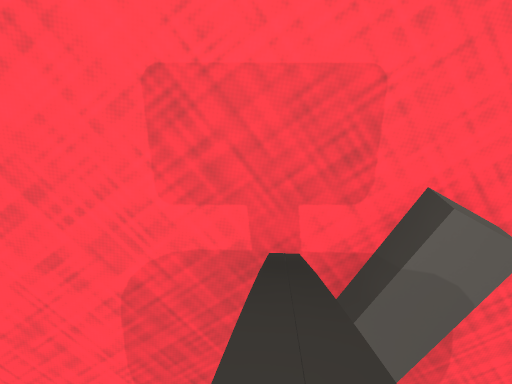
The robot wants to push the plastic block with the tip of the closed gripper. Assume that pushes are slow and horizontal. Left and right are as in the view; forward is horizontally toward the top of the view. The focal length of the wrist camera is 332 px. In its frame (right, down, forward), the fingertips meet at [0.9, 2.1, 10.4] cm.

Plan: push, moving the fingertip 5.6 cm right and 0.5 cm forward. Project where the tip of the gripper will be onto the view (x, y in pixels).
[465, 243]

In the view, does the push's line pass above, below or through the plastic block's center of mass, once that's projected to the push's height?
Above it

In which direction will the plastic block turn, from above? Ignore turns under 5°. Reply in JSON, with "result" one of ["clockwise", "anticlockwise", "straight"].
{"result": "clockwise"}

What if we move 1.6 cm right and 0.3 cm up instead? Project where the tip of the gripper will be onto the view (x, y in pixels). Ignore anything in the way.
[336, 263]
